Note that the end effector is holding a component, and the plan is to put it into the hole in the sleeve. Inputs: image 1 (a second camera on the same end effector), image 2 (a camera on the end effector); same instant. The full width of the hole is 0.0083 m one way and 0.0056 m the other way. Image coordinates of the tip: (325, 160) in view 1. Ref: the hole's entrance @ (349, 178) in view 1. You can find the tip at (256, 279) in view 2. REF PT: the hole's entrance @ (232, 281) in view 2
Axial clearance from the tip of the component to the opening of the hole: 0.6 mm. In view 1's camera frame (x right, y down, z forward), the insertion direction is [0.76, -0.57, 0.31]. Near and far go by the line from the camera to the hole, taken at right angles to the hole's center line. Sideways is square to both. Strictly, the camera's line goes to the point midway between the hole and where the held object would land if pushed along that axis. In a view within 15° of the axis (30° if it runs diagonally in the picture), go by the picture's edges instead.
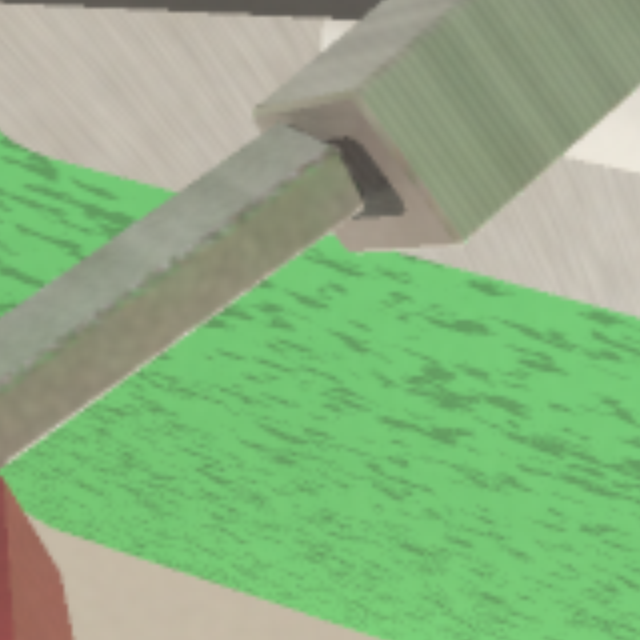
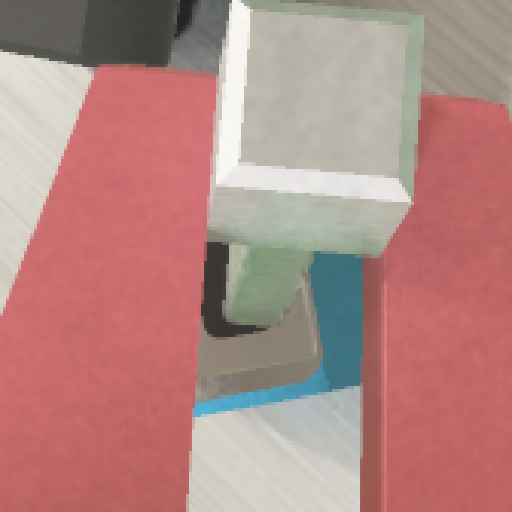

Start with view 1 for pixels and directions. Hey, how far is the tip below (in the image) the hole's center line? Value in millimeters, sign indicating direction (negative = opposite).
-1.7
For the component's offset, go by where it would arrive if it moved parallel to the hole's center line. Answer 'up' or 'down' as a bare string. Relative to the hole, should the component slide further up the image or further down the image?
down
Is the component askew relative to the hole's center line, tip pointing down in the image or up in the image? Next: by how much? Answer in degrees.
5.0° down
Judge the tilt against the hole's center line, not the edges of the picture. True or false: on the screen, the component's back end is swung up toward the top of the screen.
True
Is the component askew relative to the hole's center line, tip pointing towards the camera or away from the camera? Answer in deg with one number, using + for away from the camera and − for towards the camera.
-6.6
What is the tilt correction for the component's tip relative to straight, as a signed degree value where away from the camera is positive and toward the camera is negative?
+6.6°
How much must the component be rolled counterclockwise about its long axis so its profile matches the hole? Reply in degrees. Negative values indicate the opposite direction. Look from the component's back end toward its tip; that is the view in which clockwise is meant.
+15.2
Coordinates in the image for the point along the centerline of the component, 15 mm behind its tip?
(119, 306)
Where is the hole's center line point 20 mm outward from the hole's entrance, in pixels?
(101, 393)
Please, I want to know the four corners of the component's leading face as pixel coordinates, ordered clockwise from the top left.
(285, 123), (339, 147), (367, 200), (312, 173)
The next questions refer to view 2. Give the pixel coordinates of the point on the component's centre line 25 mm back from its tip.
(283, 205)
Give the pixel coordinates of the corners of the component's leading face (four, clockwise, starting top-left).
(235, 235), (283, 239), (277, 323), (228, 318)
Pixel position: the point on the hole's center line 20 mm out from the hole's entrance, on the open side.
(240, 267)
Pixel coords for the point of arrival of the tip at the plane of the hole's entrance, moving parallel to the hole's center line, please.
(256, 279)
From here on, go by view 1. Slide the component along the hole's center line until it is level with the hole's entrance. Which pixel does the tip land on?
(333, 154)
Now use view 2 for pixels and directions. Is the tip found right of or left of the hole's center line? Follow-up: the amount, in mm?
1.8 mm right
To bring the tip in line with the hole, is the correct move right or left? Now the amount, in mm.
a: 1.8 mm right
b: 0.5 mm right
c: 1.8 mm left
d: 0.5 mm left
c
